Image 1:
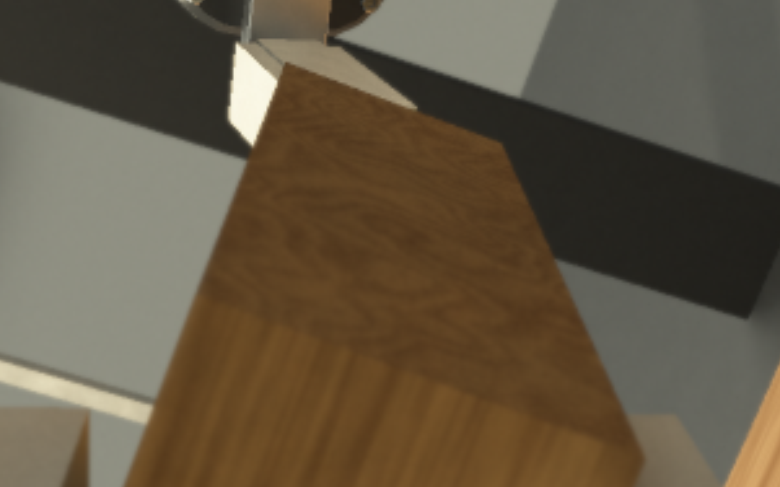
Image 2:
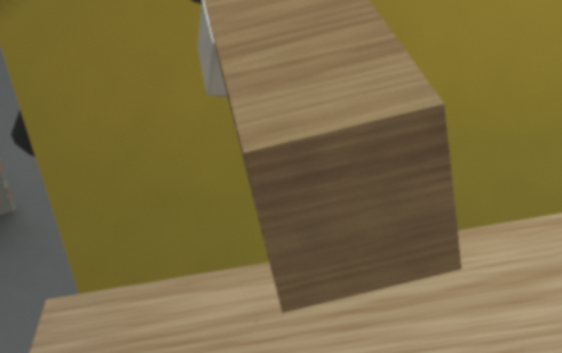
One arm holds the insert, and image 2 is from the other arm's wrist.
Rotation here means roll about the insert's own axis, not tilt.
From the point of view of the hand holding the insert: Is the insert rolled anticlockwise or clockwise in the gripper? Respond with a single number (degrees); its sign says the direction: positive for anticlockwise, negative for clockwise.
-19
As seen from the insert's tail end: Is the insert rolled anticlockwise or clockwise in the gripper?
clockwise
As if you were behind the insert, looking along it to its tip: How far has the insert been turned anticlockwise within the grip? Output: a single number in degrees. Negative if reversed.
-19
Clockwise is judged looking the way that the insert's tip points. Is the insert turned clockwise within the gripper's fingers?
yes
